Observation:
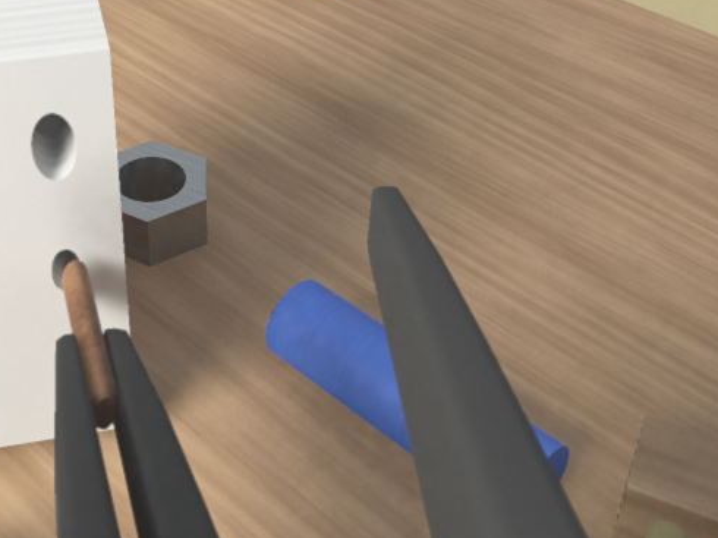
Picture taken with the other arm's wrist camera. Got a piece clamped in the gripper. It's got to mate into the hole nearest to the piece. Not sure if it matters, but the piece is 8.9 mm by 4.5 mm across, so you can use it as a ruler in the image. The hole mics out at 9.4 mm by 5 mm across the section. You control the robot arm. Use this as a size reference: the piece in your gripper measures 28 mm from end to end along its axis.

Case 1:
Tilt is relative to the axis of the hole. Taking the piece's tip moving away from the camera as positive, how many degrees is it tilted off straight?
-4°
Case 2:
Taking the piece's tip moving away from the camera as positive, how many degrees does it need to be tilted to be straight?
4°
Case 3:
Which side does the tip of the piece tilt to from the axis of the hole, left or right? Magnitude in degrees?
3° left
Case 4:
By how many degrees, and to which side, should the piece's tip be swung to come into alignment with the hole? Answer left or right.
3 degrees, right
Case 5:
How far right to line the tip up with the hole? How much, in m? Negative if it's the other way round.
-0.0011
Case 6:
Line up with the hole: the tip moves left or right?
Left
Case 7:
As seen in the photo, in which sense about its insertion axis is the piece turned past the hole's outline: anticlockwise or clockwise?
clockwise
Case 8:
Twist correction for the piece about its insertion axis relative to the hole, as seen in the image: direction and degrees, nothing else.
counterclockwise 5°
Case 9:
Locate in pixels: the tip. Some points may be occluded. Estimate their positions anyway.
(74, 276)
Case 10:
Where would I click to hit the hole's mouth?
(67, 271)
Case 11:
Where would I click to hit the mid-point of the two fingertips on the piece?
(88, 351)
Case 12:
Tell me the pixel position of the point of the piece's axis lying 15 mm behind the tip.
(90, 345)
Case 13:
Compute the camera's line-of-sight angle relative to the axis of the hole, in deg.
43
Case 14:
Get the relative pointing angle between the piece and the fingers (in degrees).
0
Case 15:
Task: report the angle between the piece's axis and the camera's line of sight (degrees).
47
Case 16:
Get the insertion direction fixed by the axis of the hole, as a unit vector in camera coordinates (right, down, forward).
[-0.17, -0.54, 0.83]
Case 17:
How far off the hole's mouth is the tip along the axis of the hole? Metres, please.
0.0016 m
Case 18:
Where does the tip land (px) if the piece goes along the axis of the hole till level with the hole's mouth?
(73, 269)
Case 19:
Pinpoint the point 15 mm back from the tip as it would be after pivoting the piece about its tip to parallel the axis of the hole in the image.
(84, 342)
